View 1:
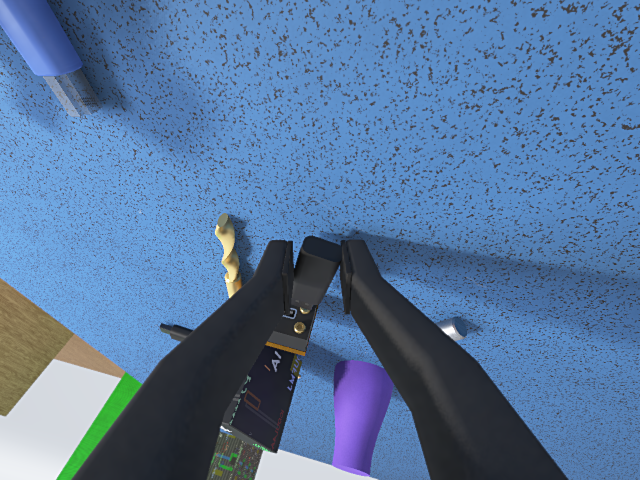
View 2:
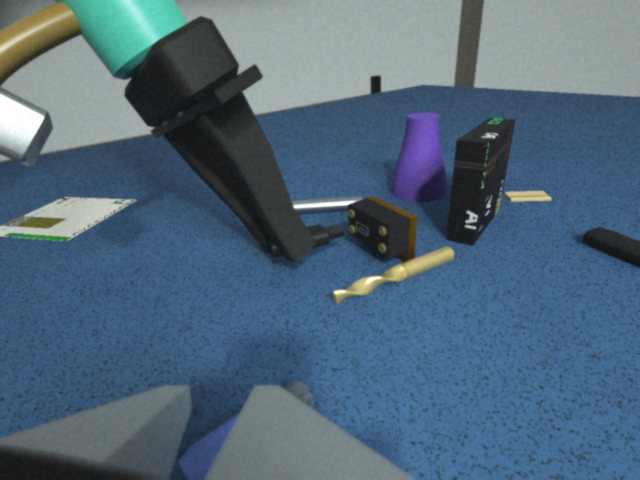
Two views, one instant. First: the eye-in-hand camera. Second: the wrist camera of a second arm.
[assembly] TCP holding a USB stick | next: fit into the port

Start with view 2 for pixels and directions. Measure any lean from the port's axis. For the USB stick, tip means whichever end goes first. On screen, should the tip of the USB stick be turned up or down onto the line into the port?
up
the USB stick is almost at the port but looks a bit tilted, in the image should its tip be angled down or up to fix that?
its tip should be angled up.
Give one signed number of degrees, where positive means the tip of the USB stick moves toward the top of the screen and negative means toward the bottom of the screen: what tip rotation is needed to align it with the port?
4
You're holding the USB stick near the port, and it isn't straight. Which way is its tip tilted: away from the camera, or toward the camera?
toward
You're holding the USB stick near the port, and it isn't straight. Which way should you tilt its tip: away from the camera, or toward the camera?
away
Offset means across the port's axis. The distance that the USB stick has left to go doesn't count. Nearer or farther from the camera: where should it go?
nearer
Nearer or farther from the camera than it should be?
farther
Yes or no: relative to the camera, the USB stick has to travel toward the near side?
Yes
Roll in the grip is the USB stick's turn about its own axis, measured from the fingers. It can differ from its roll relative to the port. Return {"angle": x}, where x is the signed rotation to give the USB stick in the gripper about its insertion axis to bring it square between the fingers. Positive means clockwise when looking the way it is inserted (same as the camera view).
{"angle": -14}
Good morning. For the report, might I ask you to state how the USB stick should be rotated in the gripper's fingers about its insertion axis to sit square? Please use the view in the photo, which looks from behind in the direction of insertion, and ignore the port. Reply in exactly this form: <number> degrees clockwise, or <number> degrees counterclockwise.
14 degrees counterclockwise
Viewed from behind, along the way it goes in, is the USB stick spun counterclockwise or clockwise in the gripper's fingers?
clockwise
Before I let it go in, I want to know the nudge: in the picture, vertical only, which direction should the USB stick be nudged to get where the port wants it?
Down
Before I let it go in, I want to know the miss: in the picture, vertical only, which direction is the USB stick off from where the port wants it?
Up
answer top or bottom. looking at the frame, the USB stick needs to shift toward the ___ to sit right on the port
bottom
